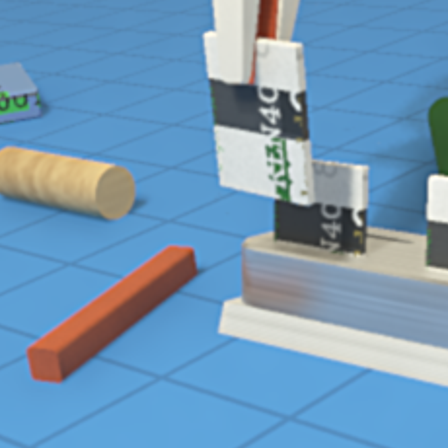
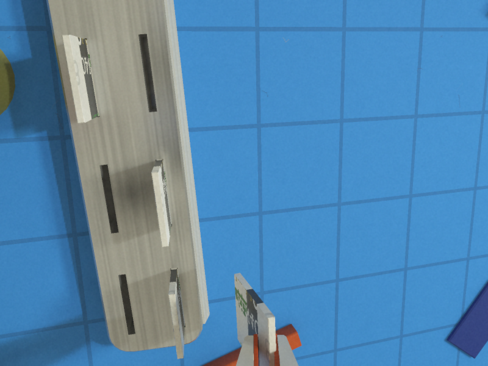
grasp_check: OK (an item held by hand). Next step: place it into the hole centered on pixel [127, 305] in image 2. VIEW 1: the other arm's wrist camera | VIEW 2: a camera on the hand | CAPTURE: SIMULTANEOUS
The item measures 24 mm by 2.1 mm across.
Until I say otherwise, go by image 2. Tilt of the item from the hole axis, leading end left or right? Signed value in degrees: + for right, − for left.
-11
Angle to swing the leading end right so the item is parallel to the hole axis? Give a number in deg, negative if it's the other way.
11
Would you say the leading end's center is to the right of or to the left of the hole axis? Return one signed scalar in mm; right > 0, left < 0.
39.1
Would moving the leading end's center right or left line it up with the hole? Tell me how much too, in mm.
39.1 mm left
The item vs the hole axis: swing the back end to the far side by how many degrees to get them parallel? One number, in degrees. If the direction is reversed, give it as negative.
4
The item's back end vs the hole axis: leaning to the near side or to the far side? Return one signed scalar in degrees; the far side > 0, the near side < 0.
-4
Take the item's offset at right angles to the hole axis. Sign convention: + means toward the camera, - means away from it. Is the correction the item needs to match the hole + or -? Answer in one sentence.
The correction is -.
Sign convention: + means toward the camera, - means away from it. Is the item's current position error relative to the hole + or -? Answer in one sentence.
The error is +.
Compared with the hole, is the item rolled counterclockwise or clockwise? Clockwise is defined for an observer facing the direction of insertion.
clockwise
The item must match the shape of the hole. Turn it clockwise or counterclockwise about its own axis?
counterclockwise
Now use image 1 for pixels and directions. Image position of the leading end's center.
(266, 194)
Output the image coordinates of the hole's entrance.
(367, 235)
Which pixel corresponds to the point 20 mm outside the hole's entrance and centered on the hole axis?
(370, 148)
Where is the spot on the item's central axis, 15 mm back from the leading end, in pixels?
(259, 123)
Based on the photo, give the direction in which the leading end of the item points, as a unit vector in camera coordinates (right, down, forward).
[0.09, 0.87, 0.48]
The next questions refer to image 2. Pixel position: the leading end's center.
(238, 306)
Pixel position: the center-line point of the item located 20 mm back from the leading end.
(258, 335)
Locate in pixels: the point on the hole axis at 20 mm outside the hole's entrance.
(118, 336)
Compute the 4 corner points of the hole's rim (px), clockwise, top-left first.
(118, 275), (125, 274), (135, 333), (128, 334)
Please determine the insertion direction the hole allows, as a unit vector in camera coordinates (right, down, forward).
[-0.11, -0.24, 0.96]
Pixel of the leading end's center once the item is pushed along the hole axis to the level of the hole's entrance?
(234, 285)
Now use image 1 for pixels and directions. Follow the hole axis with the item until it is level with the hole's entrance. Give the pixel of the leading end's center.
(266, 267)
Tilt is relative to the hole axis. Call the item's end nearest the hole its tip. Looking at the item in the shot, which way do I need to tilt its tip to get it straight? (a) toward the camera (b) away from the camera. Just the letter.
a
